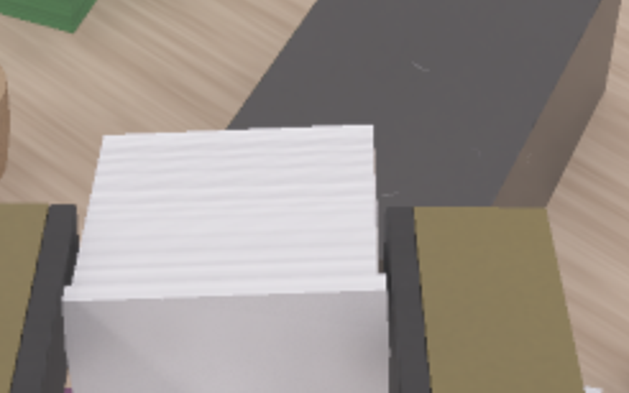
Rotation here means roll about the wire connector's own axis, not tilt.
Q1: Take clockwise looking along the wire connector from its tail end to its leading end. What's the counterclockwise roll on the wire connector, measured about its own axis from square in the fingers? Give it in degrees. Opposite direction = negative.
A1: 4.2
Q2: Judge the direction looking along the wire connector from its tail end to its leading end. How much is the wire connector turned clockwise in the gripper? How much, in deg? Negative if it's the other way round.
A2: -4.2
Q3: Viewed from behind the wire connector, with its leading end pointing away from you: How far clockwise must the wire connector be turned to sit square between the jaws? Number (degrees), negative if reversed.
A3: 4.2
